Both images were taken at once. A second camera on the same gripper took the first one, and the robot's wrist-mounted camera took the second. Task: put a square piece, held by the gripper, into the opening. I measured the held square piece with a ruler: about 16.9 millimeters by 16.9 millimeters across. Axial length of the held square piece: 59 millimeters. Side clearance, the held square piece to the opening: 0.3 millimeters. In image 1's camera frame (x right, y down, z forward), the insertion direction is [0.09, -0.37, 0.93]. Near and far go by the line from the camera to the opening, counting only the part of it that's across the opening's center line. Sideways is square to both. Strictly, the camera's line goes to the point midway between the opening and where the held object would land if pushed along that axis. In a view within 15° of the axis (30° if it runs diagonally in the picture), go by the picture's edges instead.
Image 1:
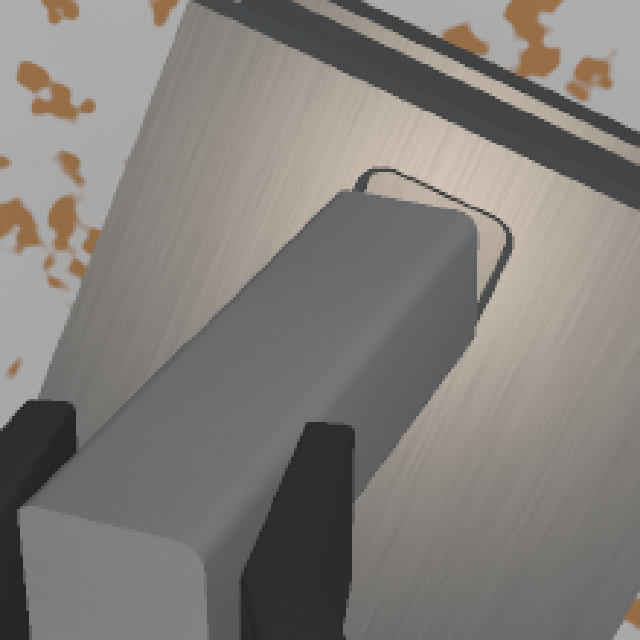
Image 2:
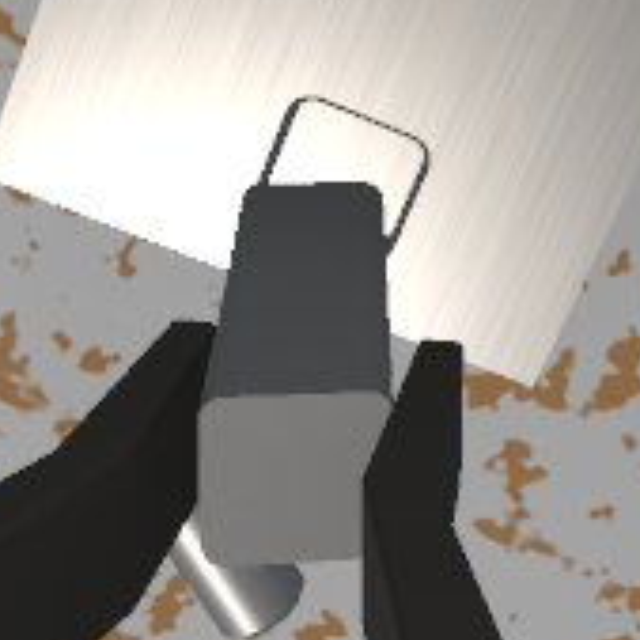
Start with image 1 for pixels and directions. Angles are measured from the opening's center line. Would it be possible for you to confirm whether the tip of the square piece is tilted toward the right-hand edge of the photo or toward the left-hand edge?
It is tilted toward the right-hand edge.
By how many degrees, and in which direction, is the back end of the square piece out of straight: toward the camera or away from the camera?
7.6°, away from the camera
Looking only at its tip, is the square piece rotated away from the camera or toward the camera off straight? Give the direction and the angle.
Toward the camera, 7.6°
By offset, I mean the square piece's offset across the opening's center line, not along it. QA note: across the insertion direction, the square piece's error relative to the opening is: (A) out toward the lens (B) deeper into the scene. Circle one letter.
A
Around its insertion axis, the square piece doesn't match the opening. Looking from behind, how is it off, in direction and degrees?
Counter-clockwise by 20.9°
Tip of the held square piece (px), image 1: (404, 268)
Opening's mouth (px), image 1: (413, 261)
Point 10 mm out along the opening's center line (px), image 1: (393, 300)
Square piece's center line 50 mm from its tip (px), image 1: (172, 539)
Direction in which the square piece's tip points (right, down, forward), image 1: [0.27, -0.40, 0.87]
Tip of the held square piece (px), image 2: (313, 246)
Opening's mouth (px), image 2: (340, 180)
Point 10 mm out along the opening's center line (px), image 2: (325, 211)
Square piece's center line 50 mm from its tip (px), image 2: (300, 431)
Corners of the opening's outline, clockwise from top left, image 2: (300, 96), (429, 149), (379, 261), (253, 212)
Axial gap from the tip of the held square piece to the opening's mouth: 11.0 mm
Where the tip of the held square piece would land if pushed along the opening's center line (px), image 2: (330, 212)
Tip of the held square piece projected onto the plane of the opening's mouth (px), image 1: (426, 227)
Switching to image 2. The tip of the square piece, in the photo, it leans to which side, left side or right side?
left
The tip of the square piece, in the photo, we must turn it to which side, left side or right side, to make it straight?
right
